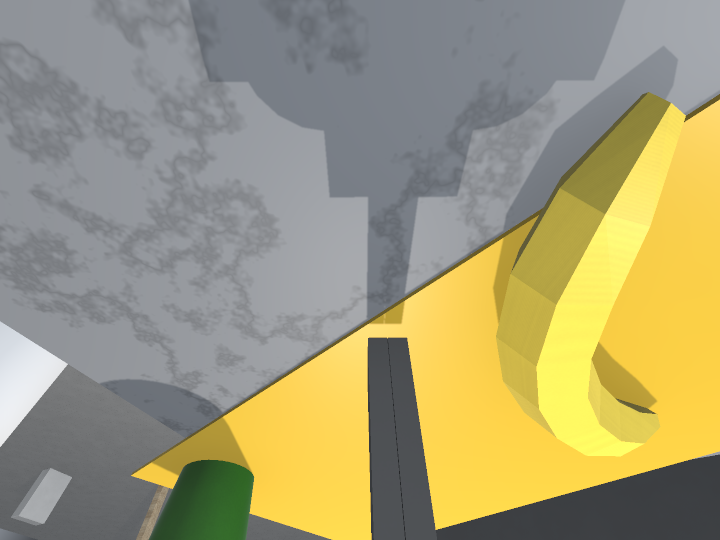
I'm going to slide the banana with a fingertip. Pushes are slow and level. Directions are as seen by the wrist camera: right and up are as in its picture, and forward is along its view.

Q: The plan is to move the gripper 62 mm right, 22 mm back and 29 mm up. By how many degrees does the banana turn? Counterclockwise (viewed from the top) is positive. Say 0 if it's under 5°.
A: -22

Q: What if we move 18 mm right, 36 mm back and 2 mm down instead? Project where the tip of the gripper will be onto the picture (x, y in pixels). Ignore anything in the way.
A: [459, 393]
